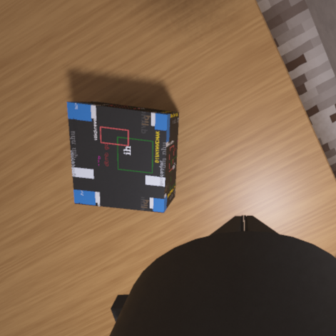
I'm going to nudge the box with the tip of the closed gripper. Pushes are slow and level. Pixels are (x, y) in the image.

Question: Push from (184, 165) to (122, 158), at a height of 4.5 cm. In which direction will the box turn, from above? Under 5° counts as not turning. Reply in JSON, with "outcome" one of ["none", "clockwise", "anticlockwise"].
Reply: {"outcome": "none"}
